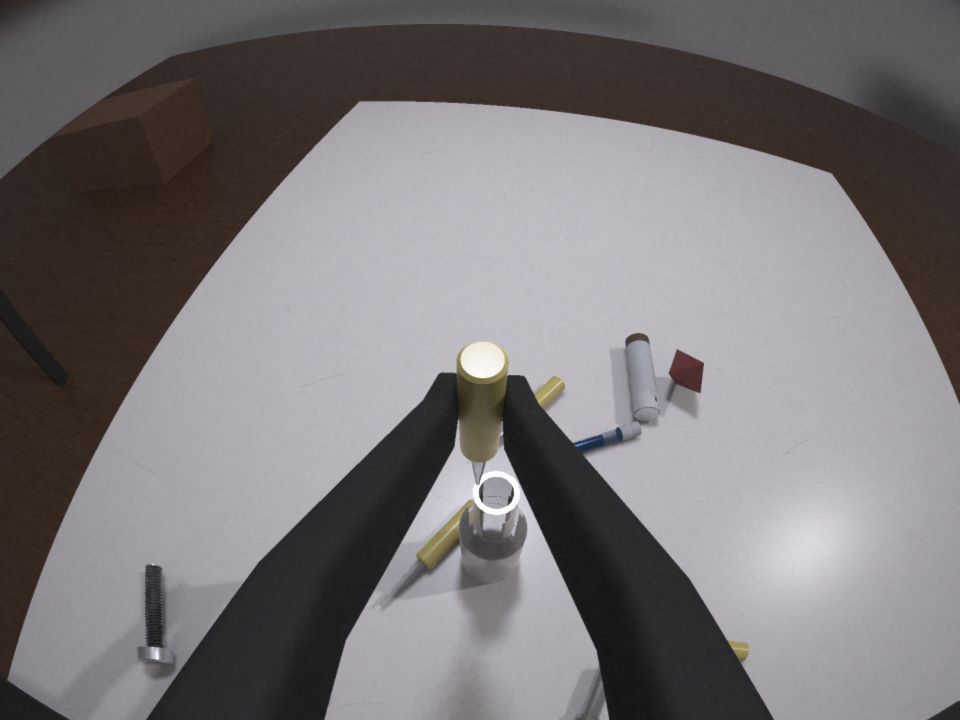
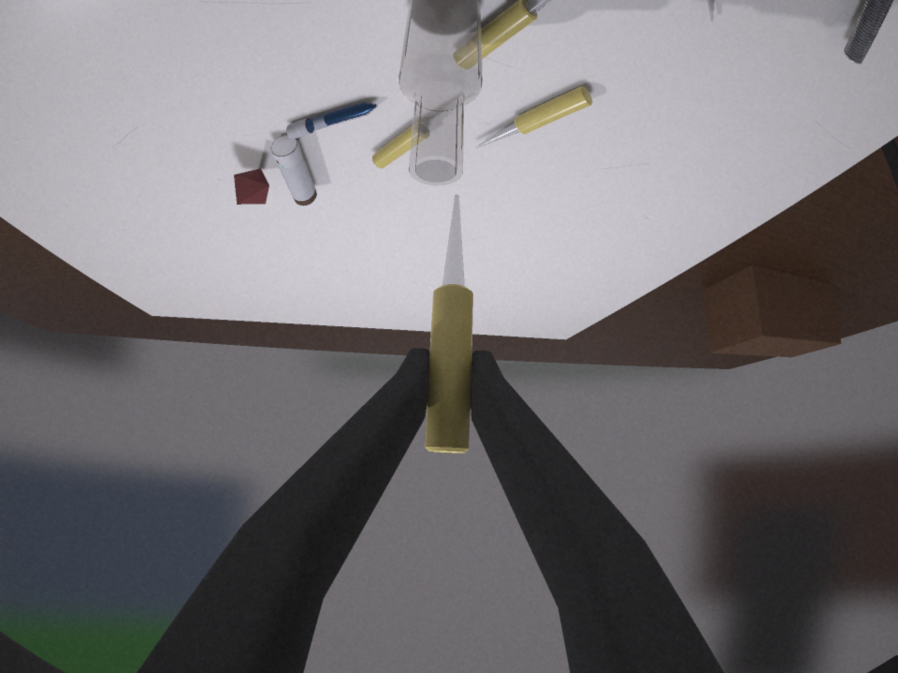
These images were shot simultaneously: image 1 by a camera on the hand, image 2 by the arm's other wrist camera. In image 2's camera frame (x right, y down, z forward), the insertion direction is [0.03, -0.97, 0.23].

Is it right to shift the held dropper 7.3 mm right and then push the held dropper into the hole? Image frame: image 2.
Not yet. That move goes the wrong way. Tilt the held dropper's rear end 4° farther from the camera, pivoting on its tip. Shift the held dropper 7.3 mm left. Then guide it straight in.
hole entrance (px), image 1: (496, 492)
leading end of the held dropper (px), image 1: (477, 483)
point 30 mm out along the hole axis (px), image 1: (499, 458)
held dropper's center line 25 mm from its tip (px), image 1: (478, 457)
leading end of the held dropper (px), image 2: (456, 195)
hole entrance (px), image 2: (435, 171)
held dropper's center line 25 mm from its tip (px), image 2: (454, 263)
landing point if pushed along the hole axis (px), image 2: (457, 170)
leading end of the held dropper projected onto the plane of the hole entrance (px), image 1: (477, 494)
